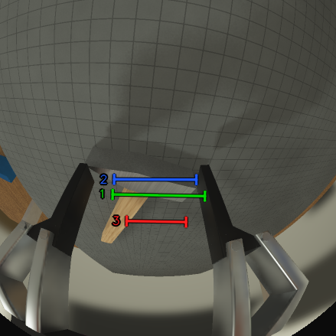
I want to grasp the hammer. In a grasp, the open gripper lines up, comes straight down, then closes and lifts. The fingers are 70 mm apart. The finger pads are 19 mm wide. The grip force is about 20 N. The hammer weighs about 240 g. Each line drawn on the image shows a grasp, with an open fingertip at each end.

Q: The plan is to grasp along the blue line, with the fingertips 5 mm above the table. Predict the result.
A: It's held firmly, and lifts cleanly.
